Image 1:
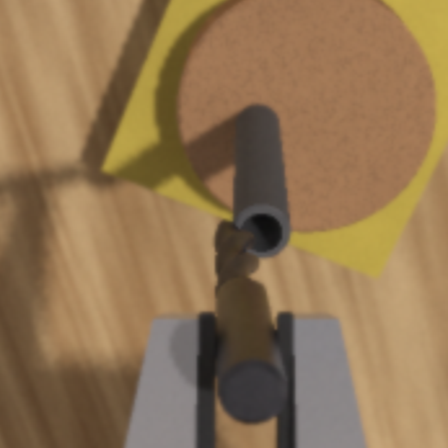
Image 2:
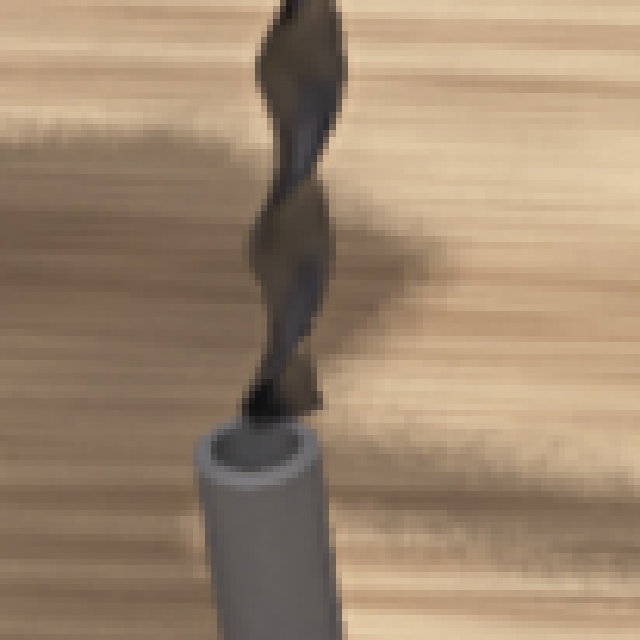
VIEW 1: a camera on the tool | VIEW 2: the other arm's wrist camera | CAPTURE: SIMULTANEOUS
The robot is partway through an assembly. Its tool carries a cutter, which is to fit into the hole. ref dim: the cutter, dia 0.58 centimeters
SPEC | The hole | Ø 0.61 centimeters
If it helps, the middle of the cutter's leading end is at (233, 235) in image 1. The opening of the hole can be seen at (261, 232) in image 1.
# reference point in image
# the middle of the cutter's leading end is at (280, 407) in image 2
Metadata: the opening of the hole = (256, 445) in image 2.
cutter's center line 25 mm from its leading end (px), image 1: (238, 275)
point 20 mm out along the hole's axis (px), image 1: (263, 291)
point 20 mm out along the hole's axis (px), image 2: (220, 191)
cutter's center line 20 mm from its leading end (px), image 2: (294, 174)
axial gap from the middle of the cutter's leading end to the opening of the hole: 0.6 mm
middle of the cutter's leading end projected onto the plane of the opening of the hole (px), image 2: (281, 414)
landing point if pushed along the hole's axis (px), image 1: (233, 234)

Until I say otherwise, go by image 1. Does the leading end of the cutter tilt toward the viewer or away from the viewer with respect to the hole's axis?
away

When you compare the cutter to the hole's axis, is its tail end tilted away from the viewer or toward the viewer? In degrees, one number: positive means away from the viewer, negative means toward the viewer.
-11
